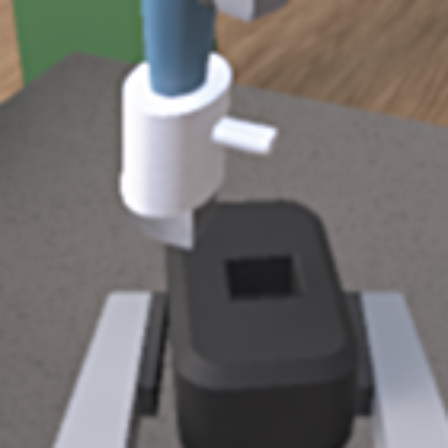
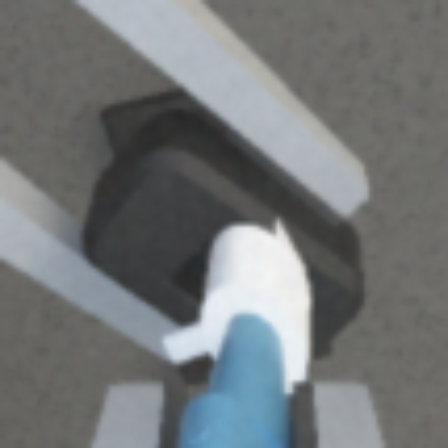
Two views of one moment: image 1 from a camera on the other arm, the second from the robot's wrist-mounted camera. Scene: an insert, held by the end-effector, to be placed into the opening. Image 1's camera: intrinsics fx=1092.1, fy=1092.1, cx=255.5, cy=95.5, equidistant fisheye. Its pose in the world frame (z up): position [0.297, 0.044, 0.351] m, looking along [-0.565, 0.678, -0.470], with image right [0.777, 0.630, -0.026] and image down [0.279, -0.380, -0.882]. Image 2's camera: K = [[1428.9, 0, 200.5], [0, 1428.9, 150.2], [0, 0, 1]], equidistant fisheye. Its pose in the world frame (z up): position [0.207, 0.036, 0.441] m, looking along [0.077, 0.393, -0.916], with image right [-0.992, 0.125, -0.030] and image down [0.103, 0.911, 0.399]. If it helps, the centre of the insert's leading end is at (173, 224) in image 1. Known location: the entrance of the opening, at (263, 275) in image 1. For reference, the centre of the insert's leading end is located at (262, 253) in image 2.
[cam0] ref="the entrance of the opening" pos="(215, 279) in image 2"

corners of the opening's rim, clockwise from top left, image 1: (224, 256), (293, 252), (303, 295), (231, 299)
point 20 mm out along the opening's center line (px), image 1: (265, 147)
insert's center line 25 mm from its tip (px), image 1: (179, 46)
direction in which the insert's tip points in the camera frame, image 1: [-0.07, 0.89, 0.46]
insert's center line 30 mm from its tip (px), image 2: (250, 389)
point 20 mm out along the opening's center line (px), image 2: (208, 356)
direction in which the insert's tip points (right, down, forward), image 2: [0.08, -0.46, 0.88]
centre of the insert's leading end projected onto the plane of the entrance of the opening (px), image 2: (263, 220)
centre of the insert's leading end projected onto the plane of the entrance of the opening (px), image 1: (175, 283)
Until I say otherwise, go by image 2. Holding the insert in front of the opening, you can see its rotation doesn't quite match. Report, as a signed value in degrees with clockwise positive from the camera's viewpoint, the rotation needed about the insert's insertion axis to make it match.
-26 degrees
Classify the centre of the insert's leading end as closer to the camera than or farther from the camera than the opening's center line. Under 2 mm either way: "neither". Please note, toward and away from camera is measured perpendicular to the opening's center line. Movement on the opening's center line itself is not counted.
closer
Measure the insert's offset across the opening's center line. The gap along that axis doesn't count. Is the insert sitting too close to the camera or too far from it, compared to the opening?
Too close
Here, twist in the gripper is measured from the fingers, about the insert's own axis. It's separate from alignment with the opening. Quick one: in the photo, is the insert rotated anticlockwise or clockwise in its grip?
It's rotated anticlockwise in its grip.
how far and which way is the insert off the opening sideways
6.3 mm right
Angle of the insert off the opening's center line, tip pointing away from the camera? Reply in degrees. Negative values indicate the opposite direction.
-3
